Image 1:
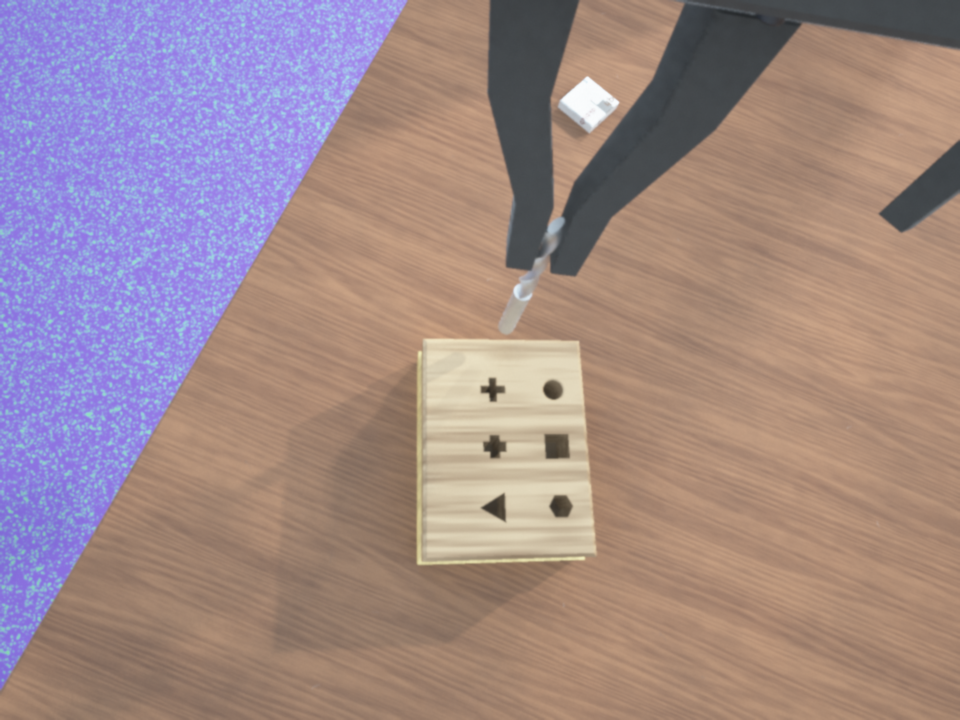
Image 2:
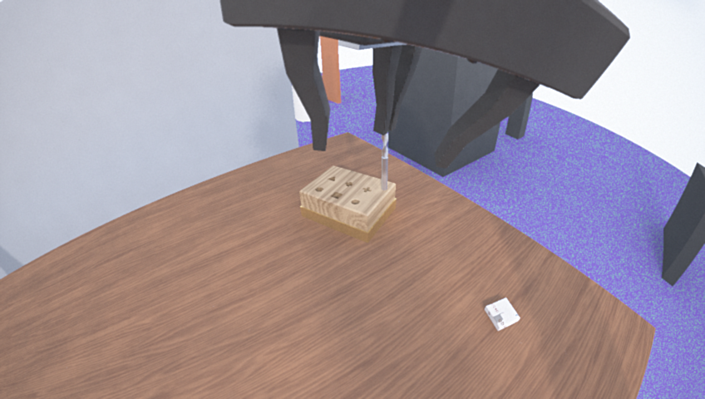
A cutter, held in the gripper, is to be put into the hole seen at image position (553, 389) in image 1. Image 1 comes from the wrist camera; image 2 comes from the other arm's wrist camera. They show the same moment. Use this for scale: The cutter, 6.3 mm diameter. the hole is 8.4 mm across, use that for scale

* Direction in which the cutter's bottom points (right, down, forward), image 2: [0.05, 0.82, 0.58]
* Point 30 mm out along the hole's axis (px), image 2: x=354, y=176
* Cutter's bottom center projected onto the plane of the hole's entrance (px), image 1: x=501, y=336
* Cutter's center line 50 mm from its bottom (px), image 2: x=384, y=144
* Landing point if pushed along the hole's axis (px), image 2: x=383, y=197
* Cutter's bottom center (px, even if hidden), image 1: x=505, y=327
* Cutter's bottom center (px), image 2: x=384, y=189
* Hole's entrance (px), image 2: x=355, y=201
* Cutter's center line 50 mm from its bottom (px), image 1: x=531, y=275
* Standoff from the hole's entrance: 11 mm
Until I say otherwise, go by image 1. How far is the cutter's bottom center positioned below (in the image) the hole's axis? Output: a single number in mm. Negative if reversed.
-22
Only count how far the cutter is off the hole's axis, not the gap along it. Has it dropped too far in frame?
No
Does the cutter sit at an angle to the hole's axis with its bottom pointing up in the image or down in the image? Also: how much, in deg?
Up, 1.3°
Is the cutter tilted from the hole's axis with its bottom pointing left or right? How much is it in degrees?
Right, 0.1°
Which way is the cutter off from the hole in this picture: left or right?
left
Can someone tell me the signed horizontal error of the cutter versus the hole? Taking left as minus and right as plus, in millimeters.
-21 mm
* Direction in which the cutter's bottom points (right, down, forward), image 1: [-0.12, 0.28, 0.95]
